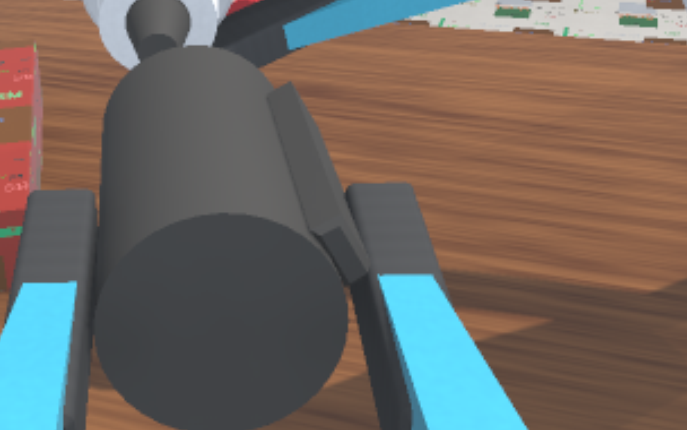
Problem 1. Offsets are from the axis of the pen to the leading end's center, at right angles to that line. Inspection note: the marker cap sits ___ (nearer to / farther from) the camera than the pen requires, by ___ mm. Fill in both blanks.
Farther from, 2.9 mm

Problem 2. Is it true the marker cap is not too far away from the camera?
No

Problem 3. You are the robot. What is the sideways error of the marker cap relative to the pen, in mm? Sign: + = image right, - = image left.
+3.4 mm

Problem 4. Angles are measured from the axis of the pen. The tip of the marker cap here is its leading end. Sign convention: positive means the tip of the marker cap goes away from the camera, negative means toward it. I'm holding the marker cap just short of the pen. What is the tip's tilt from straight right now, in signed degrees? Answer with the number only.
6

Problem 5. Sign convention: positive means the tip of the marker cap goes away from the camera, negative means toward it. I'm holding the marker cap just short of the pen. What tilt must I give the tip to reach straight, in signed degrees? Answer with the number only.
-6

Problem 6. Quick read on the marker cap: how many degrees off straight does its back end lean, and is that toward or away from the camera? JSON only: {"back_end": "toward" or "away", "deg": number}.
{"back_end": "toward", "deg": 6}

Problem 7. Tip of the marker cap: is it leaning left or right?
Left.

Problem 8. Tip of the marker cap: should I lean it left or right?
Right.

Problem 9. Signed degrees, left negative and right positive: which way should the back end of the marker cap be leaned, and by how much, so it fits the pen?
-2°
